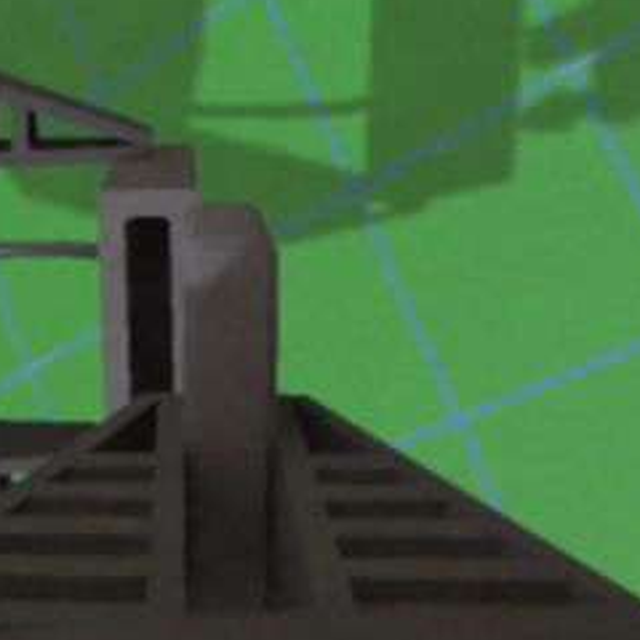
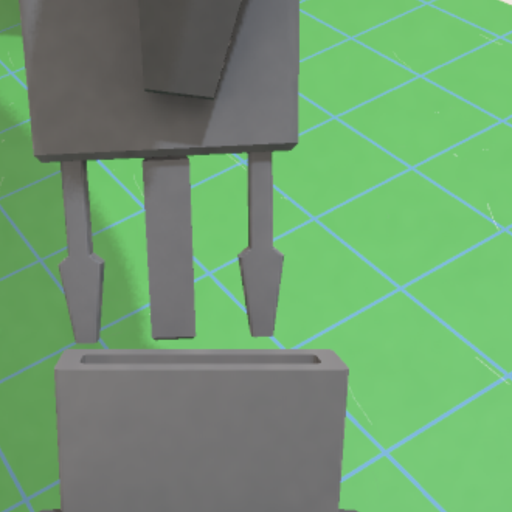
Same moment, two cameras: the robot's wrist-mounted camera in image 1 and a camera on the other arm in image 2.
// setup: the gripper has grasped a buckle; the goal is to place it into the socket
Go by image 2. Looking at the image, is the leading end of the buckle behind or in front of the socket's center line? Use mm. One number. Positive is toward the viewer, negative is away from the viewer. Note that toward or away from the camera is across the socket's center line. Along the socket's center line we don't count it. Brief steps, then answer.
Image 2: leading end at [174, 336], socket at [200, 358]
Image 1: leading end at [214, 329], socket at [151, 357]
Let g be the gap along the axis, d the offset away from image 2's camera, and s the offset to the right in image 2
s ≈ -4.0 mm
In image 2 it looks 3.4 mm out along the axis: 0.97 g + 0.25 d = 3.4
In image 1 it looks 7.4 mm across the axis (right is positive): 1.0 d + 0.08 s = 7.4
Solving: g = 1.5 mm, d = 7.7 mm
Answer: -7.7

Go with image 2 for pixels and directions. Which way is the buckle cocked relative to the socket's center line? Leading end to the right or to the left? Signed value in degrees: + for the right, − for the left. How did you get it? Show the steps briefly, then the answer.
Leading end at [174, 336]
30 mm back along its center line: [165, 136]
If it were straight, that would be at [174, 136]
The difference has a component of 9.4 px to the left
At about 6.83 px/mm, that's 9.4 / 6.83 = 1.4 mm
Its back end leans asin(1.4 / 30) = 3° that way, so its leading end points to the right
Answer: 3

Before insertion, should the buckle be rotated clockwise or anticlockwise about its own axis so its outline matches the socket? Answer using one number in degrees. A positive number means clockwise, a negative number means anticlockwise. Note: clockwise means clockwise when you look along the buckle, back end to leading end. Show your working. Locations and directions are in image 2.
Across its leading end, its midline runs from [77, 340] to [272, 333]
Matched to the socket, that would run from [76, 341] to [272, 332]
So it's rolled about 2° clockwise
Answer: -2
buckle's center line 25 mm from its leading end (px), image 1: [220, 386]
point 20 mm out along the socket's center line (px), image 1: [146, 412]
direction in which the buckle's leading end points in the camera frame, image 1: [0.02, -0.11, 0.99]
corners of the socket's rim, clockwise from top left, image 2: [83, 354], [315, 354], [322, 363], [78, 363]
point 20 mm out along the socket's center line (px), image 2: [201, 221]
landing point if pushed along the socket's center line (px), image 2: [174, 346]
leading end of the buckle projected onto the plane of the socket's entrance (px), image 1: [214, 326]

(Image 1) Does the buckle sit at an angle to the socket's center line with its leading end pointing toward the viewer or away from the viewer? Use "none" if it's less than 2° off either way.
away

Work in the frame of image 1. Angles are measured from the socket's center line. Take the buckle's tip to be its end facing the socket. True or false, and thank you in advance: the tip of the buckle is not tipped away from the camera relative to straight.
False
